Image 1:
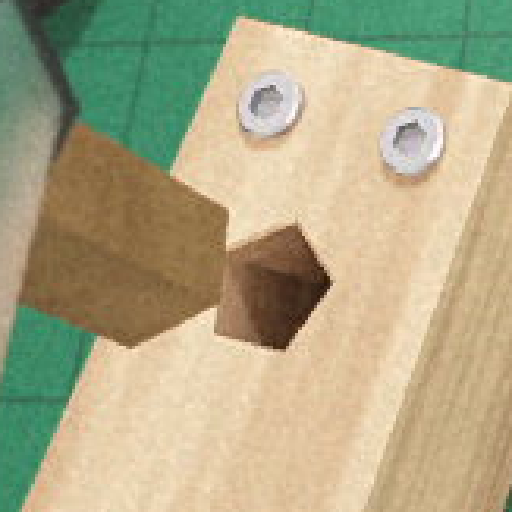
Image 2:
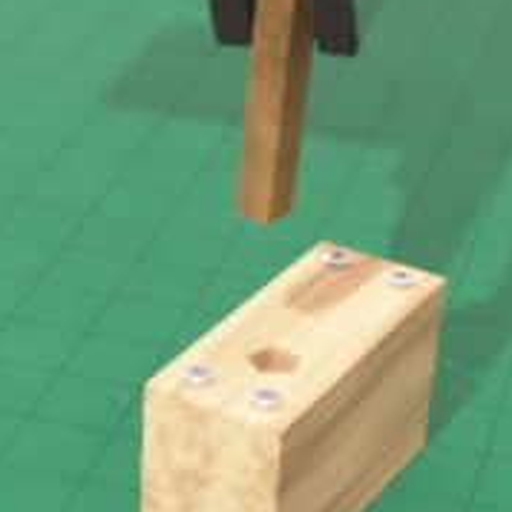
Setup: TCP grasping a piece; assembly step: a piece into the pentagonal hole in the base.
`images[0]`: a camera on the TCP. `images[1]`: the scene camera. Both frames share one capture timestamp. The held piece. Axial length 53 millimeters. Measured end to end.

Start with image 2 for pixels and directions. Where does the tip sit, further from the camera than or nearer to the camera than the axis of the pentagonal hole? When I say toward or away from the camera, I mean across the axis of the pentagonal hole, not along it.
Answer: further

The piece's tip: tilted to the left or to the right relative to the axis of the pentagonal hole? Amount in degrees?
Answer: left, 2°

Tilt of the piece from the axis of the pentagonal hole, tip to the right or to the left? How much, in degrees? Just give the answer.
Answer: left, 2°

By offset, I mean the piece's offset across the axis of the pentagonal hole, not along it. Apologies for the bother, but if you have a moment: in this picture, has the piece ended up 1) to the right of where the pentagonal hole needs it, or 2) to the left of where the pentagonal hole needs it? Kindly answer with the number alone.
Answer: 2

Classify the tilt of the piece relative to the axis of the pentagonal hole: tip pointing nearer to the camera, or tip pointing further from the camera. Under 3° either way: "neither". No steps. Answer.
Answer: further
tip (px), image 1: [164, 267]
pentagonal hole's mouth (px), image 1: [267, 288]
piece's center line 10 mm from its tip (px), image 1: [67, 218]
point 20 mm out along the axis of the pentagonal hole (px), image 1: [127, 246]
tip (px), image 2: [261, 207]
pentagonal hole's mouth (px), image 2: [275, 359]
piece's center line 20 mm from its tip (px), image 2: [276, 79]
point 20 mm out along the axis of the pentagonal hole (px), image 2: [284, 236]
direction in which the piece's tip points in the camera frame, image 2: [-0.09, 0.70, 0.70]
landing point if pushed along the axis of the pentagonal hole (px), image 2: [252, 349]
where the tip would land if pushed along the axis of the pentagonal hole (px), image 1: [319, 312]
